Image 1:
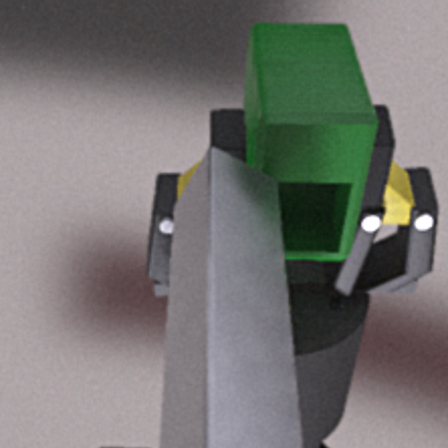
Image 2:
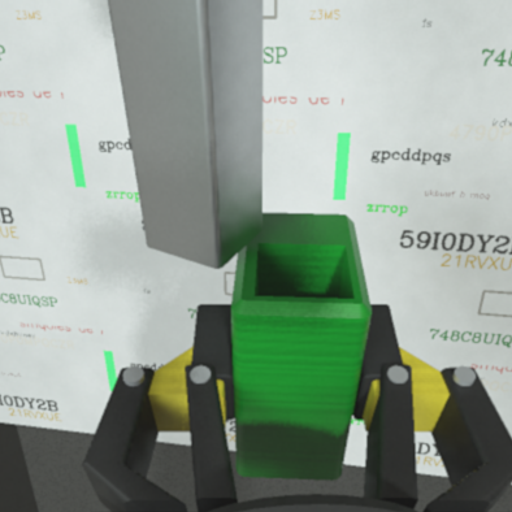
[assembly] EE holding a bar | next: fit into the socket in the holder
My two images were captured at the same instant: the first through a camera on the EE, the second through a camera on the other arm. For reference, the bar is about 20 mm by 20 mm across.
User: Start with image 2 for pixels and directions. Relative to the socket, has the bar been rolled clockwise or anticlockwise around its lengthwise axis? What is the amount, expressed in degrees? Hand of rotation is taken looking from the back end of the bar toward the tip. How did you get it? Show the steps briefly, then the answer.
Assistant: Across its tip, its midline runs from (170, 226) to (243, 247)
Matched to the socket, that would run from (162, 235) to (249, 237)
So it's rolled about 27° clockwise
So: 27° clockwise
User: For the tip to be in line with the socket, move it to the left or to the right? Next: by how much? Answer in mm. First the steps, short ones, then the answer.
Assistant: Tip at (205, 236), socket at (302, 269)
Gap along the axis ≈ 2.9 mm
Pushed straight in, it lands at (206, 247)
Its miss has a component of 96.3 px to the left
Scale that way ≈ 4.41 px/mm
Offset = 96.3 / 4.41 = 21.8 mm
So: 21.8 mm right
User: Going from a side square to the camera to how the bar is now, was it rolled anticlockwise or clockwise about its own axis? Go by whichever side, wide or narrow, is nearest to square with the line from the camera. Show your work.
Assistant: Across its tip, its midline runs from (170, 226) to (243, 247)
Square to the camera, that would run from (161, 239) to (249, 233)
So it's rolled about 36° clockwise
So: clockwise
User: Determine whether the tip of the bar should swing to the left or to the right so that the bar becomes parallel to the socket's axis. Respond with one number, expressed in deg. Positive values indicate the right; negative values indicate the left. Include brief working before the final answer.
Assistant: Tip at (205, 236)
30 mm back along its center line: (195, 102)
If it were straight, that would be at (197, 102)
The difference has a component of 1.9 px to the left
At about 5.17 px/mm, that's 1.9 / 5.17 = 0.4 mm
Its back end leans asin(0.4 / 30) = 1° that way, so its tip points to the right
So: -1
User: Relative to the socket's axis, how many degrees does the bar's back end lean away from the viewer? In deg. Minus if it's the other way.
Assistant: 0
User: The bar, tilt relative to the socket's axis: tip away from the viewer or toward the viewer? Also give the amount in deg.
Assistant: 0°
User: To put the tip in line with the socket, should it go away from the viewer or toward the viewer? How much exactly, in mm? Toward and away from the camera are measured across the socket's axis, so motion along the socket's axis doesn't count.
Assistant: 8.7 mm toward
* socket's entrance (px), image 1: (306, 218)
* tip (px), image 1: (224, 196)
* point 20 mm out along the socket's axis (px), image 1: (313, 261)
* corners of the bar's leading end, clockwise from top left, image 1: (210, 145), (279, 180), (238, 242), (172, 210)
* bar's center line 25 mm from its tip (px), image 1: (225, 250)
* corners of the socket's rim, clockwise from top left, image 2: (258, 243), (345, 245), (354, 299), (254, 296)
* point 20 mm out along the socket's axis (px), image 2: (309, 185)
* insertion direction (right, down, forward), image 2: [-0.01, 0.77, 0.63]
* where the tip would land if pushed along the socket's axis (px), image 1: (224, 190)
